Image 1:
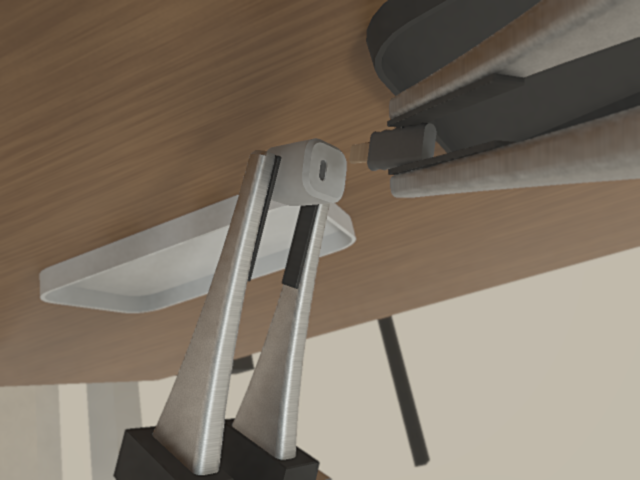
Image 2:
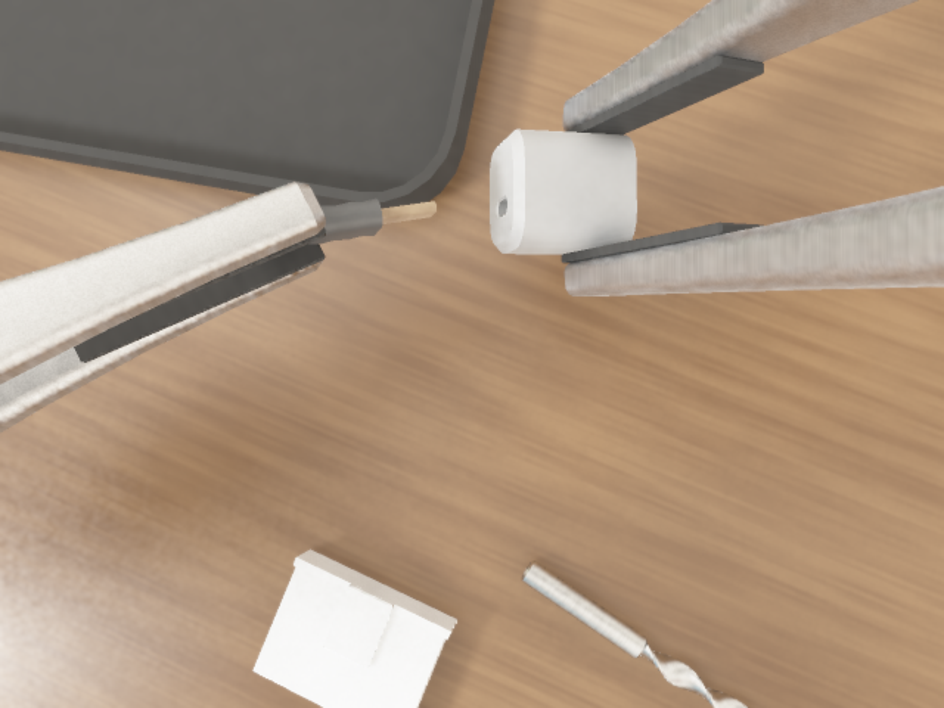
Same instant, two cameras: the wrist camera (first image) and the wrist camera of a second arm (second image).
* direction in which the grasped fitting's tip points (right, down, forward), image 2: [0.93, -0.20, 0.32]
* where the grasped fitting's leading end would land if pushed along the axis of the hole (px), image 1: (324, 158)
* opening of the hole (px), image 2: (501, 207)
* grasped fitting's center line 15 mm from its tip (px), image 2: (350, 221)
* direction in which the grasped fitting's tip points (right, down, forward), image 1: [-0.59, -0.05, 0.81]
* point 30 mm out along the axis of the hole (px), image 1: (399, 159)
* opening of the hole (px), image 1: (323, 170)
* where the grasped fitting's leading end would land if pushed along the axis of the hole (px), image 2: (496, 211)
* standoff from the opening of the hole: 12 mm
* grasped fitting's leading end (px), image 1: (352, 154)
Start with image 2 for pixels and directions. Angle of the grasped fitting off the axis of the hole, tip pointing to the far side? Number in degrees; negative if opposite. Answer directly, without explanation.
7
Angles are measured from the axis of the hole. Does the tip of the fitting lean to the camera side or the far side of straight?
It leans to the far side, by 7°.
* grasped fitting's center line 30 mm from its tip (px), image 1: (423, 144)
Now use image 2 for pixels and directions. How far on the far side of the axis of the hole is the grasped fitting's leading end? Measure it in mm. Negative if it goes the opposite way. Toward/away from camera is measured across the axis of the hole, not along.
4
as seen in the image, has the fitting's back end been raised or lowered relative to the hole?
it's been lowered.
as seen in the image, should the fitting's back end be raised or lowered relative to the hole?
it should be raised.
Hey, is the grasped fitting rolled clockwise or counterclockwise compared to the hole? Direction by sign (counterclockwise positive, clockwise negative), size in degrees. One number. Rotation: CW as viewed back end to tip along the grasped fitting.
4
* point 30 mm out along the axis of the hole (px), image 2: (329, 202)
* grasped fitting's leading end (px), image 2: (432, 209)
